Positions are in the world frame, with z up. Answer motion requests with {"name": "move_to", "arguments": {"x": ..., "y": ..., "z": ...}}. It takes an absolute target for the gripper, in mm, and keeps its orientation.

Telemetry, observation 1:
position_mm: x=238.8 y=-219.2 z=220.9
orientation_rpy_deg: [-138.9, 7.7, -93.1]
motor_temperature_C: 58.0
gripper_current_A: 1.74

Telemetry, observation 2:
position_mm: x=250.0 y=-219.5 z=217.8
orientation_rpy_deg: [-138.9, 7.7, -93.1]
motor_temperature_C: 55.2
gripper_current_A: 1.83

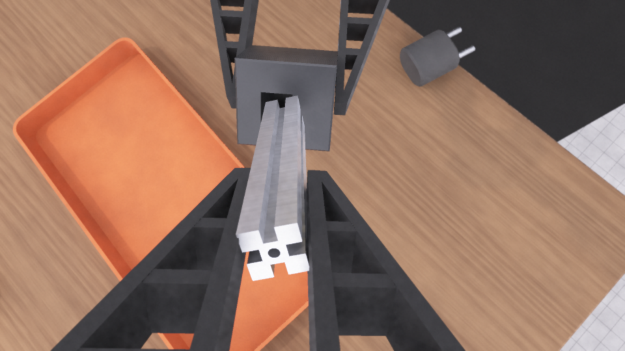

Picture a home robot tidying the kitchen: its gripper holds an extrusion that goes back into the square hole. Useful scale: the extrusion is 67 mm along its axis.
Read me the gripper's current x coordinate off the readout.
250.0
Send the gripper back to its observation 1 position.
{"name": "move_to", "arguments": {"x": 238.8, "y": -219.2, "z": 220.9}}
